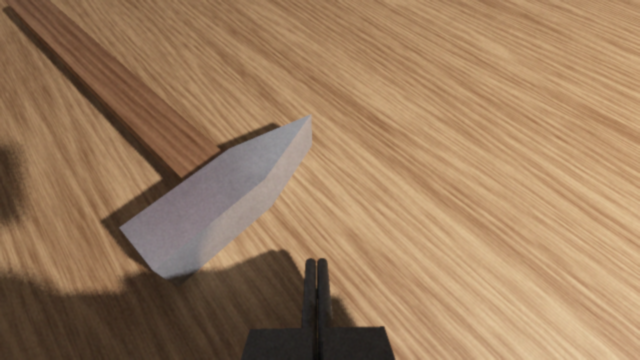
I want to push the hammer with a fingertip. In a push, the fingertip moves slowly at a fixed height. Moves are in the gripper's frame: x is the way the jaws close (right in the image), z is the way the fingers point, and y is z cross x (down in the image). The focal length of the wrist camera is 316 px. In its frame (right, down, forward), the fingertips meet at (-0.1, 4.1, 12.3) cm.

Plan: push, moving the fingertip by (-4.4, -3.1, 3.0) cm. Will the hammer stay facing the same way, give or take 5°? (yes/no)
yes
